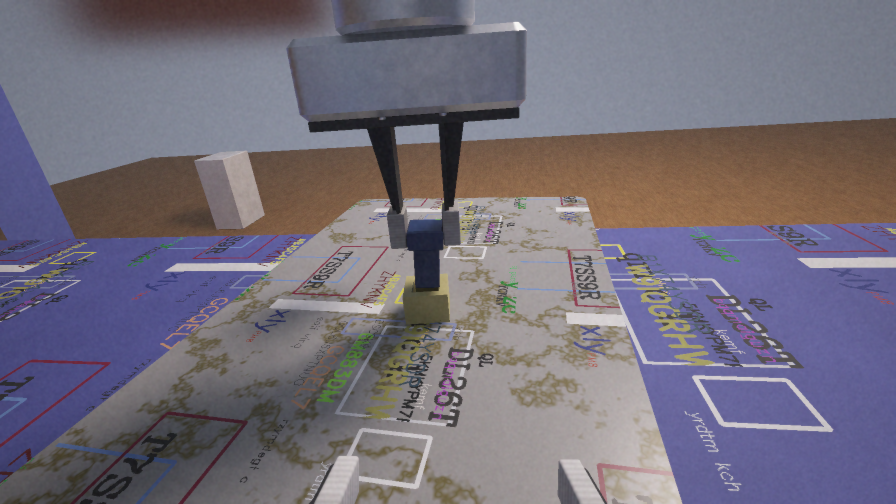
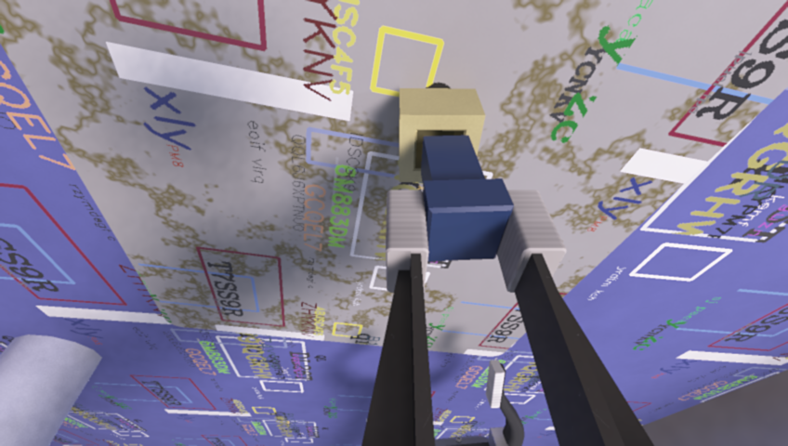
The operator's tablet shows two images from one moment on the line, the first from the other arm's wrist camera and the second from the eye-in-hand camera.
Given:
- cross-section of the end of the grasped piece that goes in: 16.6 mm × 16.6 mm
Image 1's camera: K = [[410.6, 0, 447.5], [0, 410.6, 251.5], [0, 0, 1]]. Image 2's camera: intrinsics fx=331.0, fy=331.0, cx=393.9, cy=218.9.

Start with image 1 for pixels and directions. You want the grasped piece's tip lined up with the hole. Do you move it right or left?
left
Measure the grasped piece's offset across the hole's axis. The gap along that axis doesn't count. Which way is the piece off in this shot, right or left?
It's off to the right.
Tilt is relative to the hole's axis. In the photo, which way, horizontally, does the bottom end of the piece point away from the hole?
Left
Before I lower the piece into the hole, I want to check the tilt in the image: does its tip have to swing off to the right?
Yes
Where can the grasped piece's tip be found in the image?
[428, 282]
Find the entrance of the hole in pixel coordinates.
[426, 284]
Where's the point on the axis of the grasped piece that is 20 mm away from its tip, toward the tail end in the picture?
[427, 256]
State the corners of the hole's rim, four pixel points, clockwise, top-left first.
[414, 279], [438, 278], [438, 290], [412, 291]
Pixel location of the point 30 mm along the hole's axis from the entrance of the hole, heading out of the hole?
[421, 245]
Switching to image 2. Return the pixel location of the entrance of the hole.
[438, 151]
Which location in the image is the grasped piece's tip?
[443, 153]
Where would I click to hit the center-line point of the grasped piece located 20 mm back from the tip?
[452, 187]
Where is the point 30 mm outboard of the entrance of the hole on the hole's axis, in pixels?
[446, 204]
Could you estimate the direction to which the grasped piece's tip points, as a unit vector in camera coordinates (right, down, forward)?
[-0.05, -0.71, 0.70]
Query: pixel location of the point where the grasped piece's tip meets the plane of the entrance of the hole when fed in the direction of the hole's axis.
[442, 151]
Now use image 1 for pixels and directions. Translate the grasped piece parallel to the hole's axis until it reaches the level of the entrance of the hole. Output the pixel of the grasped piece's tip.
[428, 284]
